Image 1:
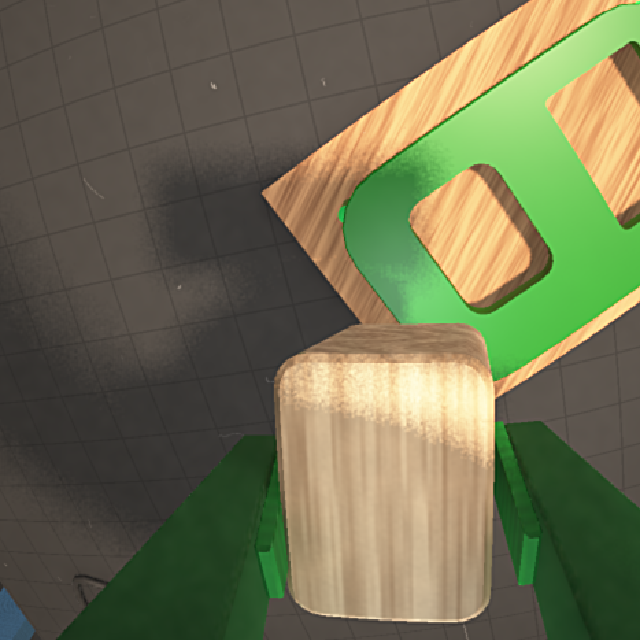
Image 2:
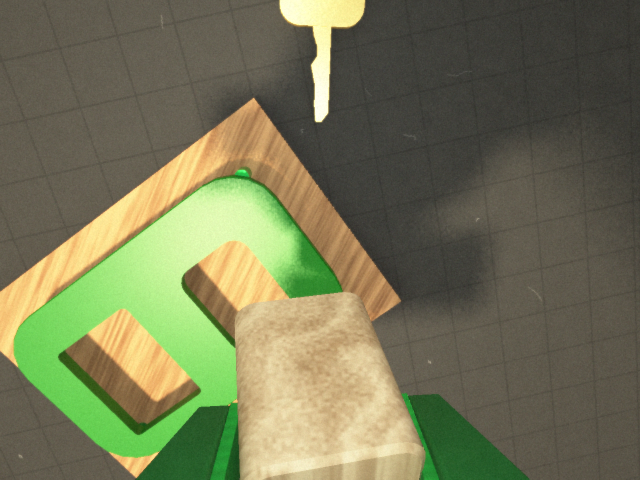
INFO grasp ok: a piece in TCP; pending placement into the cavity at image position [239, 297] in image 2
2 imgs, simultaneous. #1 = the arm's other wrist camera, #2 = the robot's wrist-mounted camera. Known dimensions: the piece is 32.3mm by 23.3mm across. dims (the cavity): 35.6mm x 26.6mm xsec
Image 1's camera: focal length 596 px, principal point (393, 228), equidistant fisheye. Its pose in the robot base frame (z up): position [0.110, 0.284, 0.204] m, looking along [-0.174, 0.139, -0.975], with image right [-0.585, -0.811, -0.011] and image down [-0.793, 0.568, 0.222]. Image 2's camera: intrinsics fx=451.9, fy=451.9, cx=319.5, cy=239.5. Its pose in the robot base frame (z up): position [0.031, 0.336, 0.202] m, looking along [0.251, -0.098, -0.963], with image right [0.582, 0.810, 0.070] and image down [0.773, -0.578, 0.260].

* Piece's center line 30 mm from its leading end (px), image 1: (385, 496)
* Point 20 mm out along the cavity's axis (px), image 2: (232, 323)
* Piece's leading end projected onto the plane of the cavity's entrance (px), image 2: (295, 258)
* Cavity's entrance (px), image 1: (483, 241)
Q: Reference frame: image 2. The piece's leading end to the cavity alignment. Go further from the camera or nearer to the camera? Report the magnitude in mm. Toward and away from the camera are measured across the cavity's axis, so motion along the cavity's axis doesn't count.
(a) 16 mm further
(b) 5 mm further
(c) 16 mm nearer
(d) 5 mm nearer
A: a
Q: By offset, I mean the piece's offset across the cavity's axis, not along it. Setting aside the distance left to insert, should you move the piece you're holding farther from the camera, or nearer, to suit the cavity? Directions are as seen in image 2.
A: Farther
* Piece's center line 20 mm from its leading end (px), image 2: (320, 453)
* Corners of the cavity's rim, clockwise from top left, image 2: (174, 280), (237, 233), (301, 313), (241, 356)
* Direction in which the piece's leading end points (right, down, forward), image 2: [-0.18, -0.51, 0.84]
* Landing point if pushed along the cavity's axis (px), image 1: (407, 291)
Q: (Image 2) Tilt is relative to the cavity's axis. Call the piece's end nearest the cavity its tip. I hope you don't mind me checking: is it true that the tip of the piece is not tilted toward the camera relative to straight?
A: No
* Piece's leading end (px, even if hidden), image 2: (301, 360)
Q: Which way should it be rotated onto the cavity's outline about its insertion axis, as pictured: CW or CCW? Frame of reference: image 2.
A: CCW
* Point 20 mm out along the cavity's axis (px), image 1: (495, 263)
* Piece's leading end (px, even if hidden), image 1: (411, 424)
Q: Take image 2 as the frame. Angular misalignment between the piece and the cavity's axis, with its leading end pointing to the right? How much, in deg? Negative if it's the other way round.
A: -9
